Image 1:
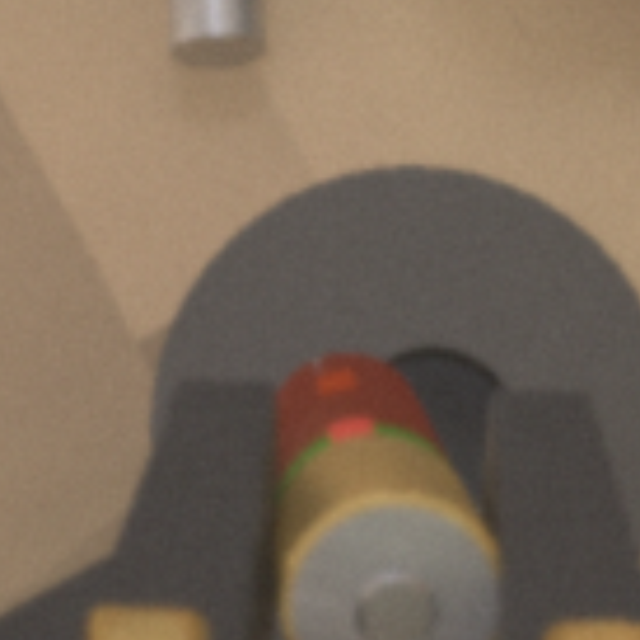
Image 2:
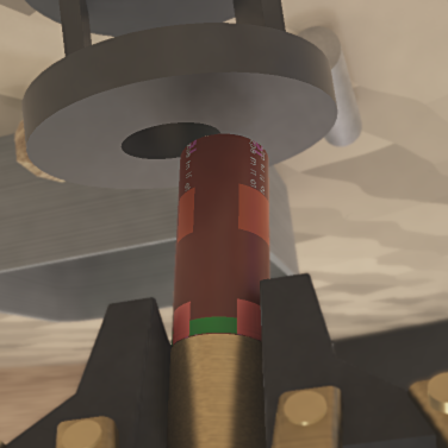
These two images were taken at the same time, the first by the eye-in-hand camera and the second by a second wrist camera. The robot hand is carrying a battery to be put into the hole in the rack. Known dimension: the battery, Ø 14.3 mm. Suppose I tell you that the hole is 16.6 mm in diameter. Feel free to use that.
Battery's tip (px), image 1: [344, 427]
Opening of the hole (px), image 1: [433, 432]
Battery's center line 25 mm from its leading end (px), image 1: [365, 499]
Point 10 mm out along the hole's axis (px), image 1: [437, 420]
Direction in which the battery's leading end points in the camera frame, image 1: [-0.06, -0.21, 0.98]
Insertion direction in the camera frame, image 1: [0.02, 0.12, 0.99]
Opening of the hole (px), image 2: [171, 141]
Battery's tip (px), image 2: [224, 159]
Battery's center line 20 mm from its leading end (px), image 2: [222, 268]
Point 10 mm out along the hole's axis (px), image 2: [178, 200]
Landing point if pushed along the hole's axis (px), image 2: [220, 131]
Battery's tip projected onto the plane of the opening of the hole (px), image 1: [346, 433]

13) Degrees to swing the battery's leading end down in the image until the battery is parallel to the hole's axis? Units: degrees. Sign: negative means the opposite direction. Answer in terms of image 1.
19

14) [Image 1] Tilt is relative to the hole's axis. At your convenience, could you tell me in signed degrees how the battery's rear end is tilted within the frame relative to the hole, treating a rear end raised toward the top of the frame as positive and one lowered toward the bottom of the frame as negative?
-19°

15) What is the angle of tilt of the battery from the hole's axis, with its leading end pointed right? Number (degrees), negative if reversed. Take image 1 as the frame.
-5

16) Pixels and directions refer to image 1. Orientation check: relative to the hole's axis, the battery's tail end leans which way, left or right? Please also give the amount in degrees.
5° right

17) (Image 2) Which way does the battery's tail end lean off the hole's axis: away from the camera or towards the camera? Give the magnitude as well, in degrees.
18° towards
